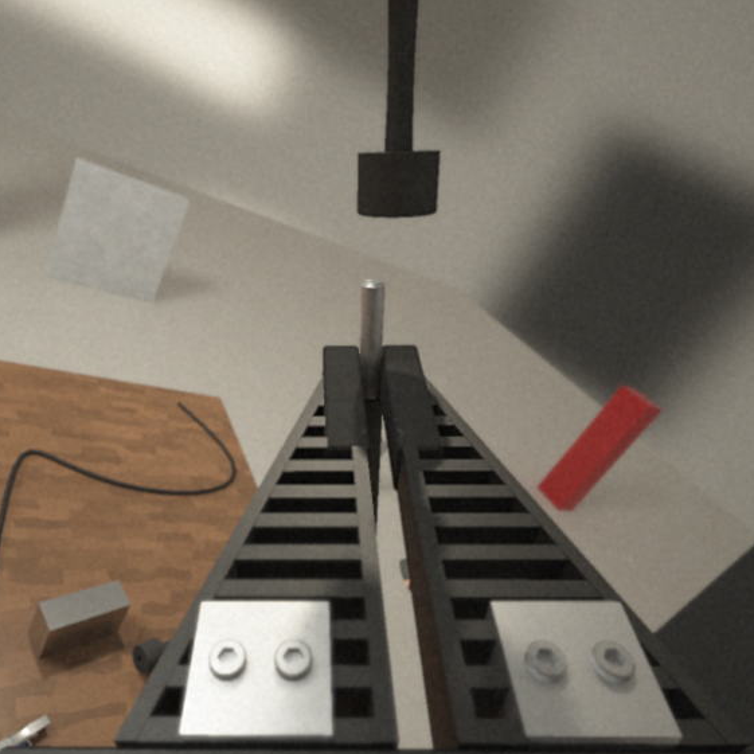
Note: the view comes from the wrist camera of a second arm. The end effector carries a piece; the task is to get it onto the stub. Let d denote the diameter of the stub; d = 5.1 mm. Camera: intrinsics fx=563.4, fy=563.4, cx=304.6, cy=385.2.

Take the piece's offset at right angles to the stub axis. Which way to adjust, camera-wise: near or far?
Near.
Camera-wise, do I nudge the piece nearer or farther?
nearer
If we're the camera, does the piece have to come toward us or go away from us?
toward us
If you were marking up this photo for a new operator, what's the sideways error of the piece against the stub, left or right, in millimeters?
Right, 4.1 mm
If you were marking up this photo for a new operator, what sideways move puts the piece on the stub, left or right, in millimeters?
Left, 4.1 mm
